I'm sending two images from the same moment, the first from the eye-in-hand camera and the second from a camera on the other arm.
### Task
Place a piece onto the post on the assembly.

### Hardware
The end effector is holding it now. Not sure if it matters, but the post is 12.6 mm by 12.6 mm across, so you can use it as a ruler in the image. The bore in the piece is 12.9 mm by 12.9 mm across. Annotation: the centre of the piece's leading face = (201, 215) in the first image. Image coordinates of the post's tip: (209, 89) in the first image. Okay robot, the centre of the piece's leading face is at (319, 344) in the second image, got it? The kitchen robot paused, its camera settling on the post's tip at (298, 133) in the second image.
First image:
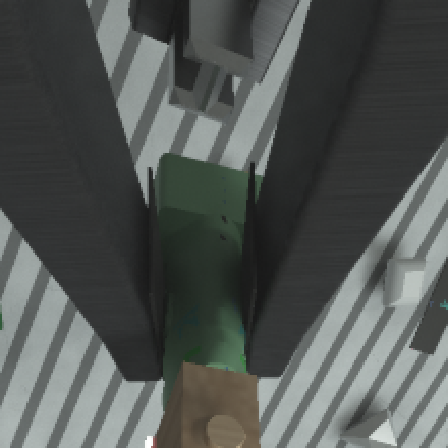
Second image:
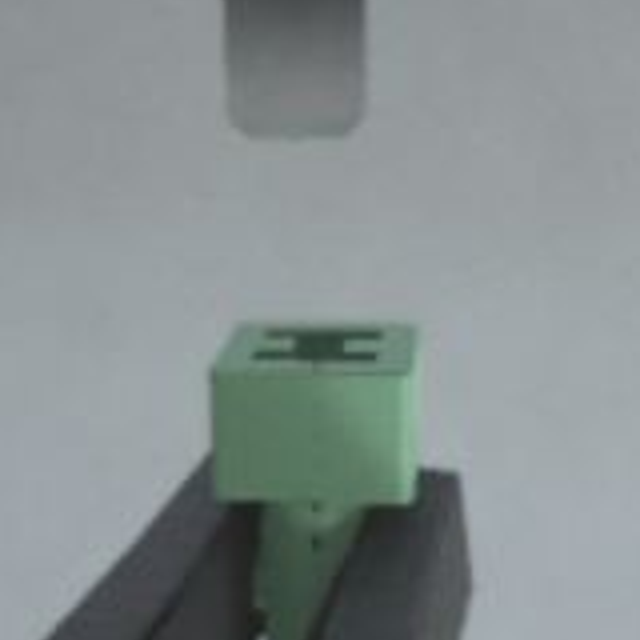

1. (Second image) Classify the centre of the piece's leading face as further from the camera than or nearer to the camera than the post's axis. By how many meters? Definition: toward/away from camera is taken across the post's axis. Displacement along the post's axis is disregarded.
0.0087 m further
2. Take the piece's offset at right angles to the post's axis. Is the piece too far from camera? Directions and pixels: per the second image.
Yes
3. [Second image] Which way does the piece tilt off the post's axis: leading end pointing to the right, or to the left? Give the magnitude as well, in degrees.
0°
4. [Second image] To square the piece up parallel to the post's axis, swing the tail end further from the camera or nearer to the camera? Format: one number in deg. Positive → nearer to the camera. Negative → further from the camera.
0
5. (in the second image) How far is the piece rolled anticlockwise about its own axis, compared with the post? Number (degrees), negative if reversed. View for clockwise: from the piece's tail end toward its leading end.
5
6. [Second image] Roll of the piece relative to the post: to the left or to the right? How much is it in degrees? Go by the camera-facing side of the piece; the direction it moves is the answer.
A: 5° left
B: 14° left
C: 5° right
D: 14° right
A
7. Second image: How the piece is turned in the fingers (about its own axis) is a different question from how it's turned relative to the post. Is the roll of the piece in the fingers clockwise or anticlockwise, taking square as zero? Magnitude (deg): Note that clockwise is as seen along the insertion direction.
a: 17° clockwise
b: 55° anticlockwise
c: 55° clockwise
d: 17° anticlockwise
a
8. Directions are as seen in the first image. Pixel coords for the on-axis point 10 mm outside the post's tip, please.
(210, 123)
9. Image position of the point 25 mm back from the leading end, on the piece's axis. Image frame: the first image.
(202, 314)
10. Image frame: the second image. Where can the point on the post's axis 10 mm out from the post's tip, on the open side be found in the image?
(299, 237)
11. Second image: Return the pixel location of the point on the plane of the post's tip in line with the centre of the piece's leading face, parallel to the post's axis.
(317, 123)
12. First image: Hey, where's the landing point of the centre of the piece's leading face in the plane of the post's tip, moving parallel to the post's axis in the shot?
(200, 135)
